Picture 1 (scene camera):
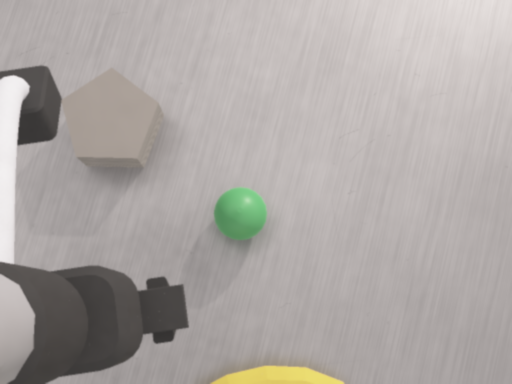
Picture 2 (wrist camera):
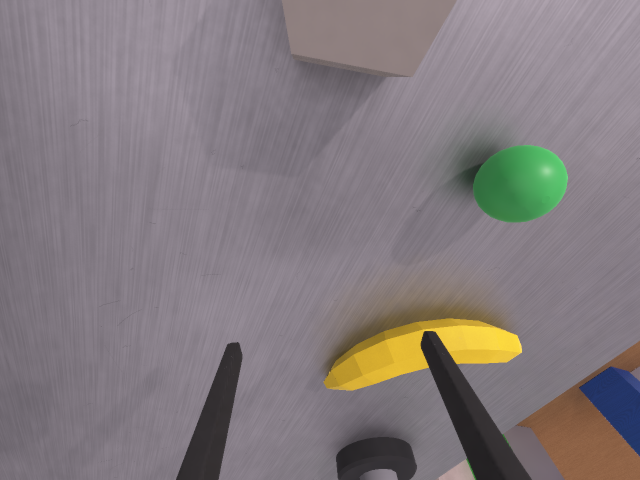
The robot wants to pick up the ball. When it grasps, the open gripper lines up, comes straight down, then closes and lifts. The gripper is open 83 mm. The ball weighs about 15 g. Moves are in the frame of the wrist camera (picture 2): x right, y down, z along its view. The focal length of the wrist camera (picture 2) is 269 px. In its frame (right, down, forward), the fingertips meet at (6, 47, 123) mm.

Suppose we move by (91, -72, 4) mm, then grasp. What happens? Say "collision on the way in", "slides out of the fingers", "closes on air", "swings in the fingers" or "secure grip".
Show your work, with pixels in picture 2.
Open fingertips: (439, 190) and (609, 184)
Their height above the table: 21 mm
Way in: clear.
The fingers overlap it by 15 mm from their tips.
Width at the pads: 34 mm
Once gripped, the pads press on it about 10° from head-on.
Weight: about 15 g
Center of mass: (516, 185), 0 mm horizontally from the middle of where it's gripped
The pads can hold that.
Answer: secure grip

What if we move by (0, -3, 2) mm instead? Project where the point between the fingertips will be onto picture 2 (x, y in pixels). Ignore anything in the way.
(332, 336)

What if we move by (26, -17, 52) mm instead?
(368, 286)

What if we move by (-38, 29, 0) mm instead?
(249, 406)

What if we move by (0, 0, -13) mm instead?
(334, 356)

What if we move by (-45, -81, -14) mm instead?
(222, 157)

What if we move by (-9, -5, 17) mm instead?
(313, 321)
